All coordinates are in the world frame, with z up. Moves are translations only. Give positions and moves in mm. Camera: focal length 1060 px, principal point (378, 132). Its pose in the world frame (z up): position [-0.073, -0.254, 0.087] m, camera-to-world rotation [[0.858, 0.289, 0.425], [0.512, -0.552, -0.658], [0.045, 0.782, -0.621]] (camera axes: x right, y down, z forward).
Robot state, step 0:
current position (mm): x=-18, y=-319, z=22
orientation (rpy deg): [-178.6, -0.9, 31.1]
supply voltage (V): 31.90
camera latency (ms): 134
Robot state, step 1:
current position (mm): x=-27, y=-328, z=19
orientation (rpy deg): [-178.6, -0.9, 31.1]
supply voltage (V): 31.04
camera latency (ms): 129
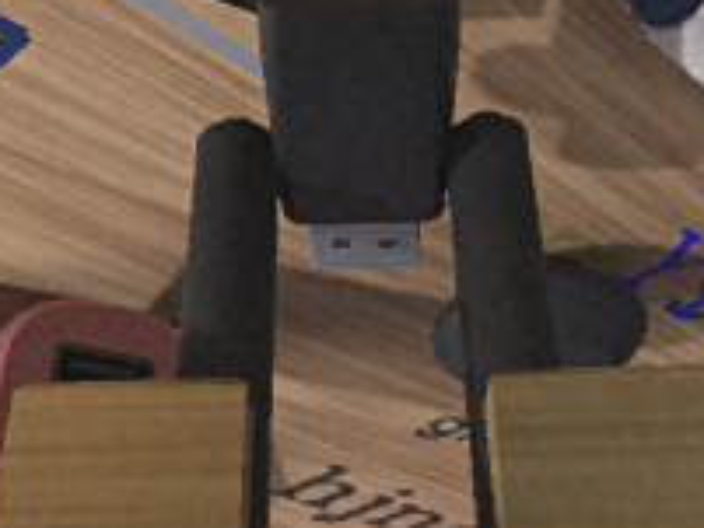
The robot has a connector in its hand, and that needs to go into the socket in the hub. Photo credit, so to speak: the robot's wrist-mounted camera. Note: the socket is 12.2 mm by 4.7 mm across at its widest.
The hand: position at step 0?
x=-18, y=-319, z=22
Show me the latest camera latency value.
129 ms
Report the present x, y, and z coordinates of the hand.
x=-27, y=-328, z=19
